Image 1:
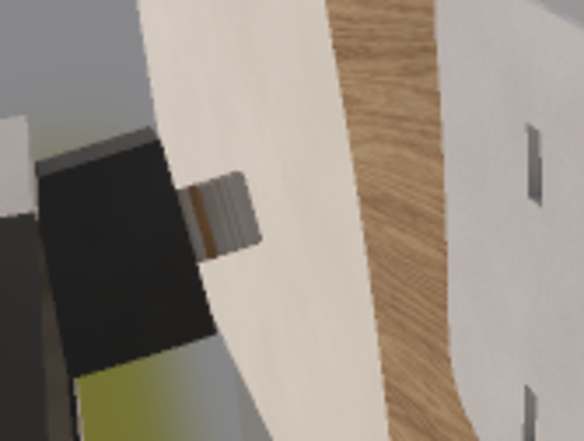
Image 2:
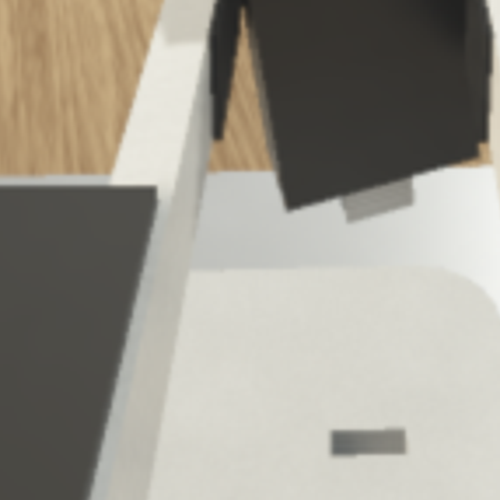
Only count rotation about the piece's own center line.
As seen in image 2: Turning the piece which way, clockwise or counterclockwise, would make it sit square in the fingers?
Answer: Clockwise
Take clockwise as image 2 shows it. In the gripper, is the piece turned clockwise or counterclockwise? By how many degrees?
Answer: 15.1 deg counterclockwise
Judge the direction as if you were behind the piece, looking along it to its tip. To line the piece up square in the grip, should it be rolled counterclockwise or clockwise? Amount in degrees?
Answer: 15.1 deg clockwise
